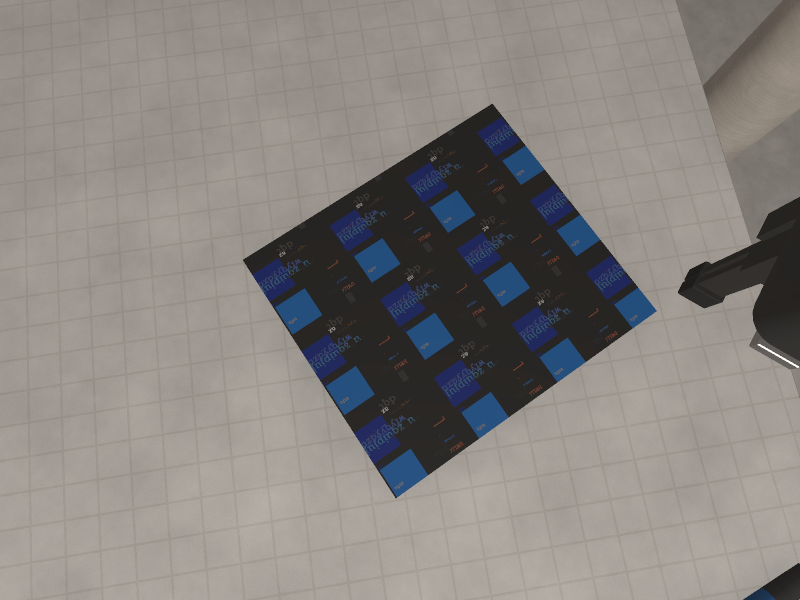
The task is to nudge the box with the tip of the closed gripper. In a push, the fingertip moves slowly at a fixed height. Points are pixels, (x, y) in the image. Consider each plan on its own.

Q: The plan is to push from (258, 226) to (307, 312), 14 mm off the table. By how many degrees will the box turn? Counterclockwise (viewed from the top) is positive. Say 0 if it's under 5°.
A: 17

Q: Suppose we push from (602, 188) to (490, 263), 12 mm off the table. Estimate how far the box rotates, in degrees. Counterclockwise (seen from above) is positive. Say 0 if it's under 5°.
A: 0

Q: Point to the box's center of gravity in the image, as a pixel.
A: (445, 292)

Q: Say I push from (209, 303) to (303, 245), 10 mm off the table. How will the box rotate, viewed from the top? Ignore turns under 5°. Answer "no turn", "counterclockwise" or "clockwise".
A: clockwise

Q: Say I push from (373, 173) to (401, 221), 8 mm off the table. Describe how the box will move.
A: It slides along with almost no turn.

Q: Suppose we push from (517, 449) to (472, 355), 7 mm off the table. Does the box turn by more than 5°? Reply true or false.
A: false

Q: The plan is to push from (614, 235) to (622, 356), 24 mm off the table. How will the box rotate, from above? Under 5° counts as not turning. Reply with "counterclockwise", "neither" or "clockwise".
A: clockwise

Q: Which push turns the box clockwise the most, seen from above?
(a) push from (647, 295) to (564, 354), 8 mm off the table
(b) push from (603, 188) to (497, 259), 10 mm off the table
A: (a)

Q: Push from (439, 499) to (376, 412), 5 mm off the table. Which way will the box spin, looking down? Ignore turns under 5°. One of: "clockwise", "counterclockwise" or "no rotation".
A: clockwise

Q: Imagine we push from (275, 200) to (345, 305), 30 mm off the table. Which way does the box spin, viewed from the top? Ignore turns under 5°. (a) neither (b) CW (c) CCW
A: c

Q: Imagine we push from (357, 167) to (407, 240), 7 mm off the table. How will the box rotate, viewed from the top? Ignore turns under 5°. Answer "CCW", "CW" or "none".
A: none

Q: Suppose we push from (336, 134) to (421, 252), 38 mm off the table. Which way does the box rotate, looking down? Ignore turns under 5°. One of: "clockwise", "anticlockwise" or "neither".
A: neither

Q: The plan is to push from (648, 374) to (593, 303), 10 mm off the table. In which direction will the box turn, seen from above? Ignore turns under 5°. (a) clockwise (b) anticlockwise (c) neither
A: b

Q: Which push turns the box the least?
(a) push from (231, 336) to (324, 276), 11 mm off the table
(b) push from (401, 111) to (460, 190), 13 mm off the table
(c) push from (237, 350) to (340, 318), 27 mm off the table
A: (c)
